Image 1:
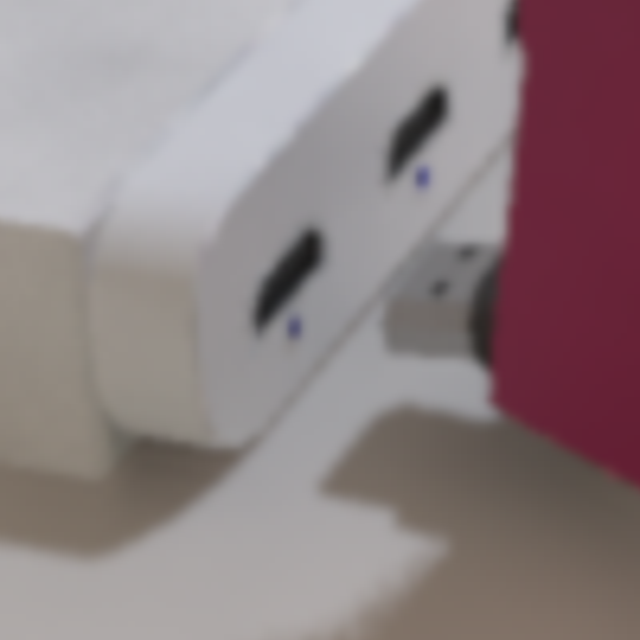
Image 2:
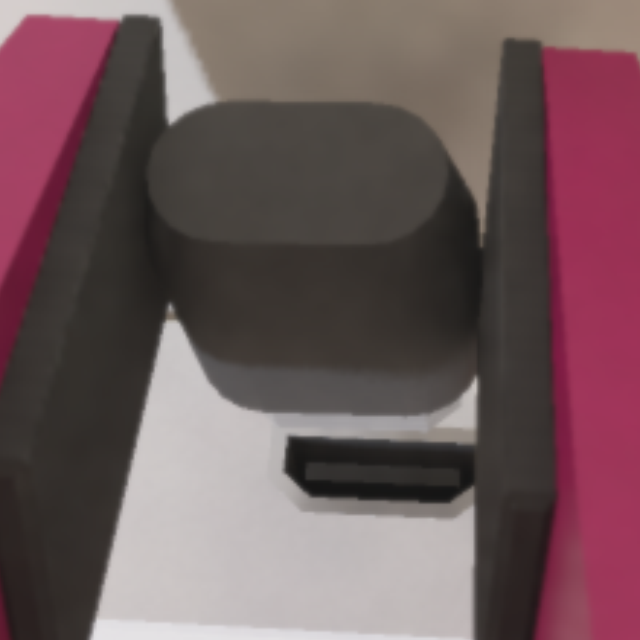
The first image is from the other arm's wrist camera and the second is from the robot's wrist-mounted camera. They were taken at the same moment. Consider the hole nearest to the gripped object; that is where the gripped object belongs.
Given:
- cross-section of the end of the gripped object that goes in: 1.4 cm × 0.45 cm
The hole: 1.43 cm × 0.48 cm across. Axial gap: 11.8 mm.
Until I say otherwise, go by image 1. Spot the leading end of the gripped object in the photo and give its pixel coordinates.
[413, 290]
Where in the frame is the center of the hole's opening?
[287, 276]
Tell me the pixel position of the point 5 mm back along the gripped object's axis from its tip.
[465, 294]
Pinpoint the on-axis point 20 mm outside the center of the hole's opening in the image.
[495, 309]
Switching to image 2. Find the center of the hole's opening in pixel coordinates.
[381, 470]
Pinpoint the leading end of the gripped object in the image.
[355, 398]
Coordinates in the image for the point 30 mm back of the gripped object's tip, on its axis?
[300, 185]
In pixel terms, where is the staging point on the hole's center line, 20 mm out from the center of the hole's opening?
[357, 340]
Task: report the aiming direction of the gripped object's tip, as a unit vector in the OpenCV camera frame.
[0.06, 0.37, 0.93]
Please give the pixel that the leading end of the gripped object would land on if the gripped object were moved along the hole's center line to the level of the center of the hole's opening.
[369, 469]
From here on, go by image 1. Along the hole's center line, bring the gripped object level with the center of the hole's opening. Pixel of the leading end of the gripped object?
[292, 271]
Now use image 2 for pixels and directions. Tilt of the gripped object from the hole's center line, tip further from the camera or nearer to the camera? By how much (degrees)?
Further, 5.7°
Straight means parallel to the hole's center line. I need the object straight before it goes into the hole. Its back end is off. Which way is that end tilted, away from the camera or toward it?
Toward the camera.
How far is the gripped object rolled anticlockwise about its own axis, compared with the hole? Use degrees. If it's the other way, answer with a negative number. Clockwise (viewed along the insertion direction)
1.0
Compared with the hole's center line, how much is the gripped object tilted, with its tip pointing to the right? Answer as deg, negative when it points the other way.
1.1
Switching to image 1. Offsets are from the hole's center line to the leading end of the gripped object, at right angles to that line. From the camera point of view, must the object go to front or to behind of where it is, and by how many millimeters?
To front, 0.7 mm
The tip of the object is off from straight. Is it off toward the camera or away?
away
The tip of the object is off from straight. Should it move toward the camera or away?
toward
